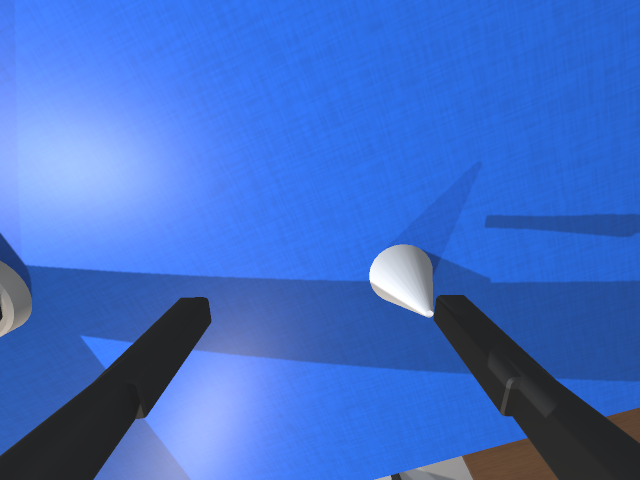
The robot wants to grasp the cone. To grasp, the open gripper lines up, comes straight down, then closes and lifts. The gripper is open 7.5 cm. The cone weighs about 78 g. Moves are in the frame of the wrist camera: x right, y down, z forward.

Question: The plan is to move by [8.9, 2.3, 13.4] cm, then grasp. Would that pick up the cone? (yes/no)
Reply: yes

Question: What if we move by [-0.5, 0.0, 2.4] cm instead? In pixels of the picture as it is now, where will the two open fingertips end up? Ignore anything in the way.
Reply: [222, 295] and [398, 293]

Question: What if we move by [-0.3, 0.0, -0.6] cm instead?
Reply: [194, 315] and [434, 313]

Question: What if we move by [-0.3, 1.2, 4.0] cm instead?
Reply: [237, 314] and [391, 312]
